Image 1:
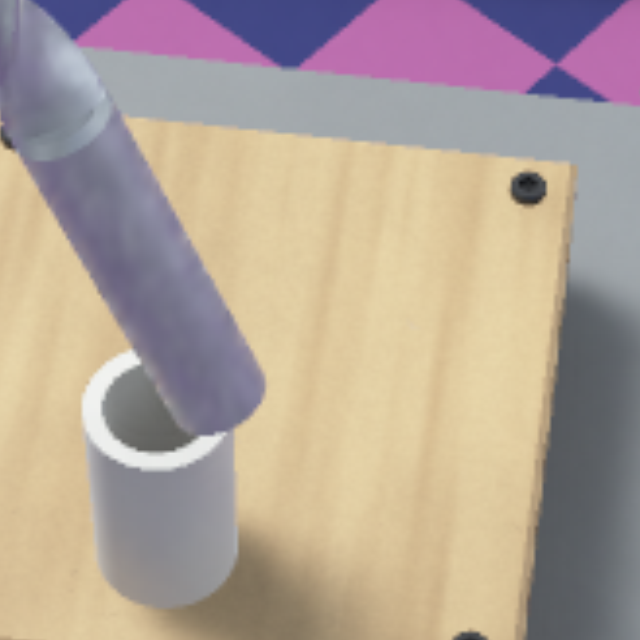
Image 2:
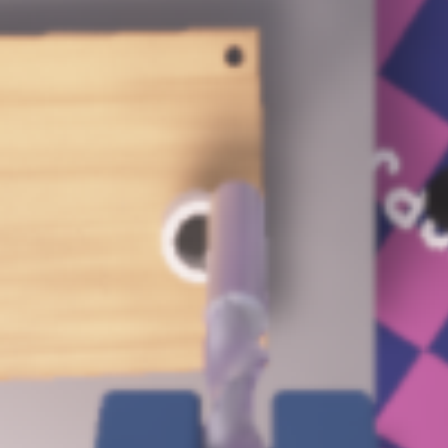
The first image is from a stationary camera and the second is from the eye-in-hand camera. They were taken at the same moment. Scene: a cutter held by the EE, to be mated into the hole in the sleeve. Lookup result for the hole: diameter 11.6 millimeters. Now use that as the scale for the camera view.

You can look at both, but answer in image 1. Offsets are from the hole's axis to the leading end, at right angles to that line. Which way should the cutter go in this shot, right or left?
It should go left.
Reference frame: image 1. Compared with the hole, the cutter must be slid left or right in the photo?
Left
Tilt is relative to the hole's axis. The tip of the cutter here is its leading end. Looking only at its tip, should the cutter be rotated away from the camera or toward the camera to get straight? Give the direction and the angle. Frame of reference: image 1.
Away from the camera, 9°
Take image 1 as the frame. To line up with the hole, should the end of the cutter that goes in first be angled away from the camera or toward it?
away
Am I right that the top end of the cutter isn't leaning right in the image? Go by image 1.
Yes
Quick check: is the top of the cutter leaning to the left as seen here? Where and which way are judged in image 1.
Yes.
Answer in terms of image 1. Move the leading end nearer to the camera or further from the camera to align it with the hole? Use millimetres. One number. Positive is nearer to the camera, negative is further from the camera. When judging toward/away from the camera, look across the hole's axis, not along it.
-7.5
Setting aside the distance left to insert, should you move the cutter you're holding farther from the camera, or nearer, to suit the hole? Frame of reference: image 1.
Farther
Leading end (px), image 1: [223, 403]
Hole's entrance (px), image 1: [157, 407]
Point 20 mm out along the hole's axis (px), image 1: [149, 290]
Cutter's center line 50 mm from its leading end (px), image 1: [20, 48]
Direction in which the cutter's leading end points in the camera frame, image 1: [0.32, 0.60, 0.73]
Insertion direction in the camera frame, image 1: [-0.03, 0.53, 0.84]
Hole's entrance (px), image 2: [202, 242]
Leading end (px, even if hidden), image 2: [236, 204]
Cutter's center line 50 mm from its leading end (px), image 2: [236, 353]
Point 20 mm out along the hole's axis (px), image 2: [208, 255]
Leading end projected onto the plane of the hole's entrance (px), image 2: [232, 199]
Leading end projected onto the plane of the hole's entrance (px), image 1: [225, 463]
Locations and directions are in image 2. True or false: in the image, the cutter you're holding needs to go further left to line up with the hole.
True
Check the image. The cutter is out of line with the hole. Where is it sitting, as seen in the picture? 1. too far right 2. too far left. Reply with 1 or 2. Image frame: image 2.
1
